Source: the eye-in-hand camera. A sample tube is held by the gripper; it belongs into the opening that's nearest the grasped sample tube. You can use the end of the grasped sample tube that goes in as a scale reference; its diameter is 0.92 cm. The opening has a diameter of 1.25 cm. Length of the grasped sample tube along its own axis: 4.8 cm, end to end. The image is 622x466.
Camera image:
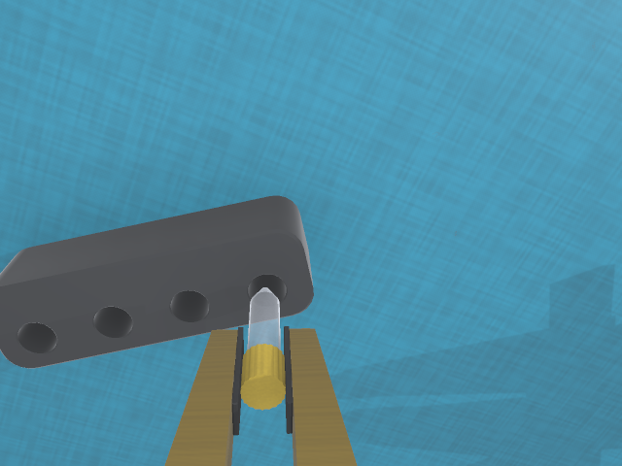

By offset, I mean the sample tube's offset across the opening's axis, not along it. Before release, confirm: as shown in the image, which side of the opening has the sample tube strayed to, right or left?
Left
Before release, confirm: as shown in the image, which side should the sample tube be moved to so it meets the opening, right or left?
Right
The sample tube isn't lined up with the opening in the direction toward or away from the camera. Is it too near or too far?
Too near
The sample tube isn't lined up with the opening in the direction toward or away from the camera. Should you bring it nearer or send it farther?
Farther
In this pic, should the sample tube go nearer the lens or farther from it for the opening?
Farther
